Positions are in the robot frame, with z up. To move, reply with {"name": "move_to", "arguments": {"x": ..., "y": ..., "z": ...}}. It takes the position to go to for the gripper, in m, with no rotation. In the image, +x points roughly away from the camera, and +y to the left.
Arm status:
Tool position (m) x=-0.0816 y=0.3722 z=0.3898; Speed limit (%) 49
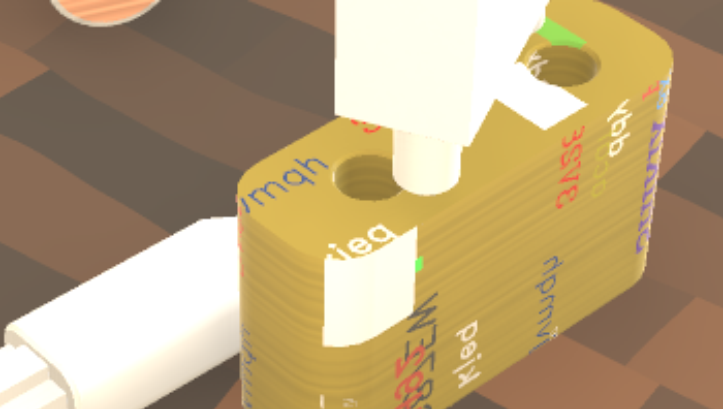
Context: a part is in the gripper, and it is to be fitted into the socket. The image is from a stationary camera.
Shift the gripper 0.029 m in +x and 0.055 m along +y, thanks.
{"name": "move_to", "arguments": {"x": -0.0526, "y": 0.4272, "z": 0.3898}}
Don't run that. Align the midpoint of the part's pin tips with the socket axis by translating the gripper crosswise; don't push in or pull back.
{"name": "move_to", "arguments": {"x": -0.0816, "y": 0.3723, "z": 0.3898}}
